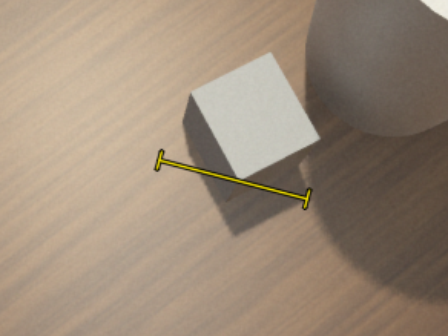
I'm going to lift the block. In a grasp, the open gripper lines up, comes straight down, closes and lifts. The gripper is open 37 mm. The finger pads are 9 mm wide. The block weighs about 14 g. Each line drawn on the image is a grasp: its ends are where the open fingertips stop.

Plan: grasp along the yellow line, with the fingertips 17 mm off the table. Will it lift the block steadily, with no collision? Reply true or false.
false
